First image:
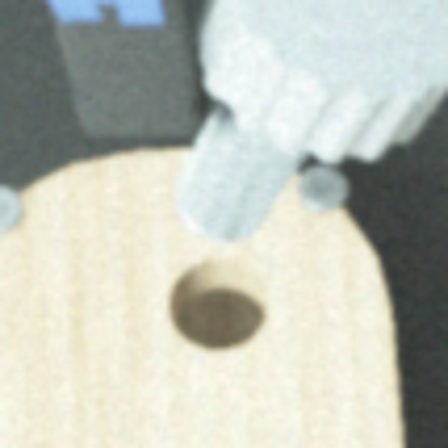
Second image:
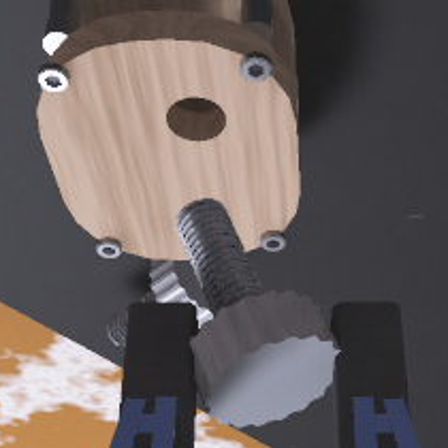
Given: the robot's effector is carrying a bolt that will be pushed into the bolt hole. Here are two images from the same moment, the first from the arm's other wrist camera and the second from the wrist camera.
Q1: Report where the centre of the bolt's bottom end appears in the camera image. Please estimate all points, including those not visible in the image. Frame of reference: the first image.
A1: [219, 203]

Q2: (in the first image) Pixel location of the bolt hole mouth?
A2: [218, 304]

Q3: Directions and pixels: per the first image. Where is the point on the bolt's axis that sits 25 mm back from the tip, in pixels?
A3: [322, 31]

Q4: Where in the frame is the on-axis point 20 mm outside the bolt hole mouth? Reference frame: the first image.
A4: [203, 203]

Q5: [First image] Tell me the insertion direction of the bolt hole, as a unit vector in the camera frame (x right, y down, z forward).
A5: [0.00, 0.28, 0.96]

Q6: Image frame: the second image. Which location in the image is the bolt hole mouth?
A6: [196, 119]

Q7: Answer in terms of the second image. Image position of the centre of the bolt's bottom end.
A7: [200, 216]

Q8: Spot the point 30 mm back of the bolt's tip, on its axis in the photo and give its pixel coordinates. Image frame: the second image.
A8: [270, 374]

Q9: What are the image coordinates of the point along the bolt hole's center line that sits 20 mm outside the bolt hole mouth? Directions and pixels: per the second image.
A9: [191, 216]

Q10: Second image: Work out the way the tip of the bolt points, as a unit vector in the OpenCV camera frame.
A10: [-0.35, -0.76, 0.55]

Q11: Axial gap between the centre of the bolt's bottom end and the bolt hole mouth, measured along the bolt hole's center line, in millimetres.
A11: 20 mm

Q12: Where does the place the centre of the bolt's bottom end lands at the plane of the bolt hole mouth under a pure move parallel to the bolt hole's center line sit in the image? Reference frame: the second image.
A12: [204, 119]

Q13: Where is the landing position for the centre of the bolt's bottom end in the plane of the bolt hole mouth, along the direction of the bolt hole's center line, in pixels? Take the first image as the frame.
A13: [233, 303]

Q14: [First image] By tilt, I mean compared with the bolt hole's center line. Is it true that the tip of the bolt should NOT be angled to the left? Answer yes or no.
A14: yes

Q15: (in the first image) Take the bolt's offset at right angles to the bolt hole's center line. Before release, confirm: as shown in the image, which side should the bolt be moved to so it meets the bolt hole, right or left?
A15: Left

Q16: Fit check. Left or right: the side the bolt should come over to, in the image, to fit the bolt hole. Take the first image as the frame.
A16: Left
